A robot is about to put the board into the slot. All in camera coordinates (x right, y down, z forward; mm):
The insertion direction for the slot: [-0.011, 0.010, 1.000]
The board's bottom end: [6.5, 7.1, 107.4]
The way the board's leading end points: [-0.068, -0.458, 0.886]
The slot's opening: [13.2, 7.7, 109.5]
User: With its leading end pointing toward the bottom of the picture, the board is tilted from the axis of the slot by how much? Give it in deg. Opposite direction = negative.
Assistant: -27.9
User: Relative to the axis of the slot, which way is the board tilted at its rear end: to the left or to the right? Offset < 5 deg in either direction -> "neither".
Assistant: neither
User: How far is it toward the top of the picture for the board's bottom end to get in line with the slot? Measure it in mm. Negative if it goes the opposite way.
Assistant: -0.6
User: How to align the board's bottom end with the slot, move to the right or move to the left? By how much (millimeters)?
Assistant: 6.7 mm right
